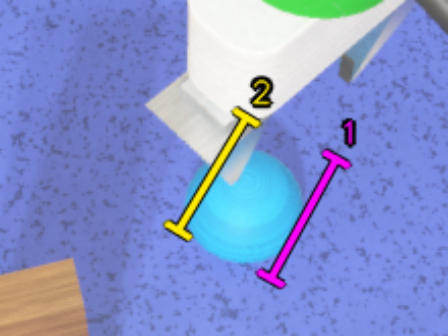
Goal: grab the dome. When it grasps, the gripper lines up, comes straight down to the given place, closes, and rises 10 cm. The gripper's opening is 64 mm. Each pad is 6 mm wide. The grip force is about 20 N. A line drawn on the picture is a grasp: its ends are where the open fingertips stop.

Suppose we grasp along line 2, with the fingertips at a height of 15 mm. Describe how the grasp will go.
It slips out as the fingers close.
